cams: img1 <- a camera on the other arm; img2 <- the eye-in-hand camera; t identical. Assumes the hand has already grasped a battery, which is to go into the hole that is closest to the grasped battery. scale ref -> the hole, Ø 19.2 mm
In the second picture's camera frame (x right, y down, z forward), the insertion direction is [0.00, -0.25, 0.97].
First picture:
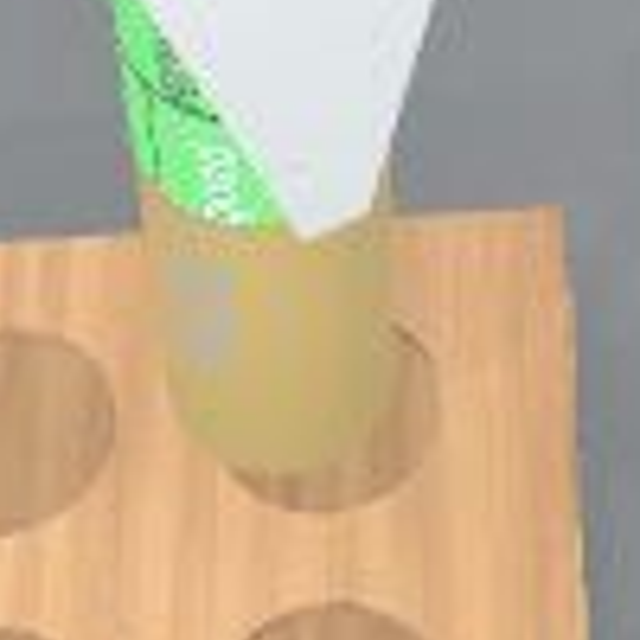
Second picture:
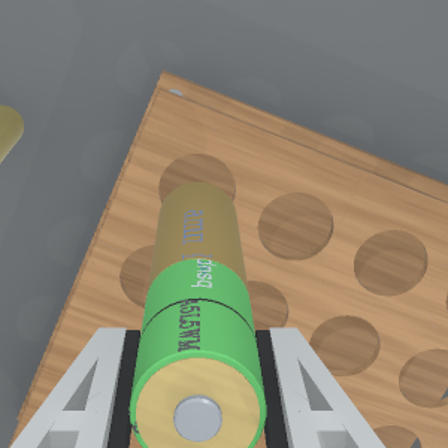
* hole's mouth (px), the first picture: (327, 409)
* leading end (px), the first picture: (281, 375)
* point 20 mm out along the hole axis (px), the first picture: (299, 299)
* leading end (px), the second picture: (197, 218)
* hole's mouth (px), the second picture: (197, 189)
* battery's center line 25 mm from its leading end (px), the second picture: (197, 269)
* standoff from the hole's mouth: 9.3 mm
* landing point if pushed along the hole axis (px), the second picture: (197, 200)
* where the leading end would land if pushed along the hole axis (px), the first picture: (295, 424)
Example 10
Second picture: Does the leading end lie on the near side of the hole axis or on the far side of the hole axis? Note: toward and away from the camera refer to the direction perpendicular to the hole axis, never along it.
far side
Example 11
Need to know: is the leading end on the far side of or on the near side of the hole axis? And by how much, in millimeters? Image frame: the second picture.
2.9 mm to the far side
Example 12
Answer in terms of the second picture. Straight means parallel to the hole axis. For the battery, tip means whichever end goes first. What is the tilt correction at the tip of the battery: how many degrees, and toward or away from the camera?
5.2° toward the camera
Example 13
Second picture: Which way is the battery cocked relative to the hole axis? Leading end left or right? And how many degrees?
0.2° right
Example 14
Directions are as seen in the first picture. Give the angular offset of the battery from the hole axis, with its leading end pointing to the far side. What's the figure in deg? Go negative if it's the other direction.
-1.1
